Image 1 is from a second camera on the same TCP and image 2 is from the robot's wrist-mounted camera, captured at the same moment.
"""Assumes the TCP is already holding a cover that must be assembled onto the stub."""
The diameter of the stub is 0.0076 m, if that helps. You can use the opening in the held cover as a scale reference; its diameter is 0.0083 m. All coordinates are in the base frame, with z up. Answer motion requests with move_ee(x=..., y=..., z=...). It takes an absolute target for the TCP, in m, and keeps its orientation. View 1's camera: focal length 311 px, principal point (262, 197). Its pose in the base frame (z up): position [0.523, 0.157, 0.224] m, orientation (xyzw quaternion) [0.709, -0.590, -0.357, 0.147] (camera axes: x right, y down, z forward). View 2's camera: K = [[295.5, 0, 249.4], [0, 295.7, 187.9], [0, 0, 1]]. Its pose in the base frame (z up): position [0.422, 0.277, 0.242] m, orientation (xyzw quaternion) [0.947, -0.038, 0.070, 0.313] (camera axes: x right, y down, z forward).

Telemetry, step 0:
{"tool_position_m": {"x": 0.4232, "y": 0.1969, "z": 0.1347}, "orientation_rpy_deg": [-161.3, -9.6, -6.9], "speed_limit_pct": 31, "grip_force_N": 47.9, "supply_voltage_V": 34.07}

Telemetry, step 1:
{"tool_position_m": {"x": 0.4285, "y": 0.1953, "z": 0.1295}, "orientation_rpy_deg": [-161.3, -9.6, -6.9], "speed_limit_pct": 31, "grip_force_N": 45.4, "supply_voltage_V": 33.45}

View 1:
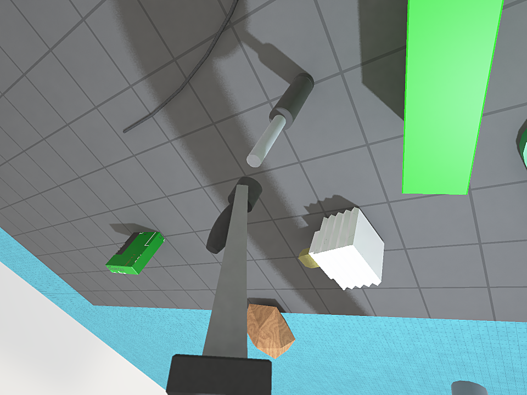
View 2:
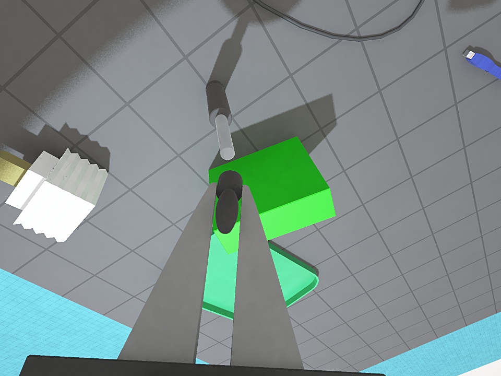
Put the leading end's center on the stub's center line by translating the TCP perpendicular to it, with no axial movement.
move_ee(x=0.4292, y=0.2005, z=0.1295)
